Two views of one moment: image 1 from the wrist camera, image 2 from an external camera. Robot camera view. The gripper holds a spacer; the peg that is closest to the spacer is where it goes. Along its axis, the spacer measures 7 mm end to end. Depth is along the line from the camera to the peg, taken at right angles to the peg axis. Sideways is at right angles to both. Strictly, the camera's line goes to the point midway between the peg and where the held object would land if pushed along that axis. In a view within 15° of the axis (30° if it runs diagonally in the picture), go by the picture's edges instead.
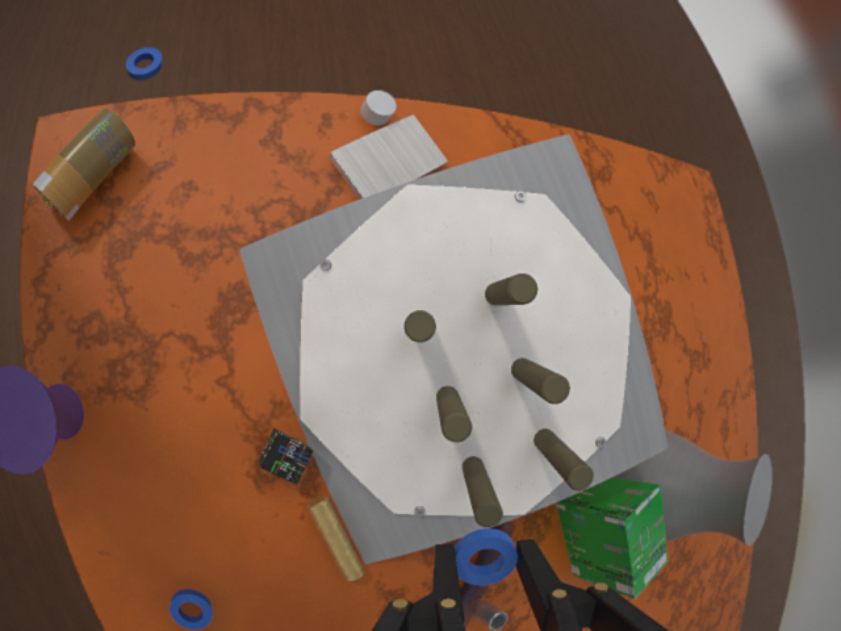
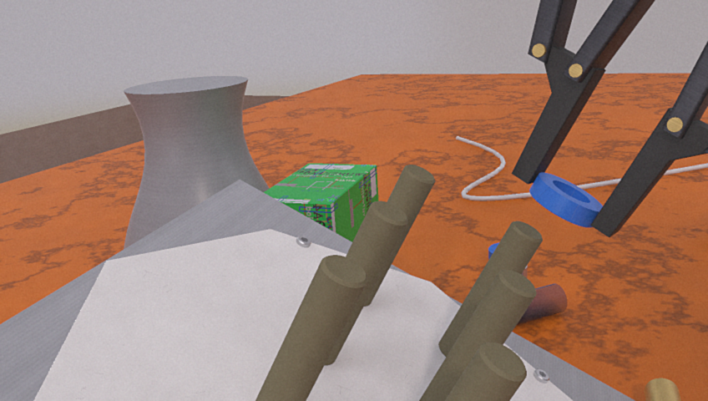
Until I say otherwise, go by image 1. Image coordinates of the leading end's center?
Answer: [483, 552]
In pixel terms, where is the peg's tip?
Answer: [489, 516]
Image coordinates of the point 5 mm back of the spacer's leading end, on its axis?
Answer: [485, 559]
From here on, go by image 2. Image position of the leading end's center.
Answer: [561, 207]
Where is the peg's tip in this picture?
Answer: [528, 229]
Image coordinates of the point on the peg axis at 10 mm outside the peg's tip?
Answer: [542, 207]
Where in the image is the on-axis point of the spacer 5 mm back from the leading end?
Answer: [568, 196]
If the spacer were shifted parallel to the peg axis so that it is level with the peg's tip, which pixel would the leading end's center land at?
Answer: [547, 228]
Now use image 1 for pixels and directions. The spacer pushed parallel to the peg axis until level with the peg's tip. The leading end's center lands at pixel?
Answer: [480, 541]
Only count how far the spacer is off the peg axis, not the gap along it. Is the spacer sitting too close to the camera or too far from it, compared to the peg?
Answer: Too far
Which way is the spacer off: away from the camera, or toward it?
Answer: away
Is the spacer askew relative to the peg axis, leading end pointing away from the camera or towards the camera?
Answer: towards
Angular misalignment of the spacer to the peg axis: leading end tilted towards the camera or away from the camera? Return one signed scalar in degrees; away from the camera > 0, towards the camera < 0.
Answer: -3
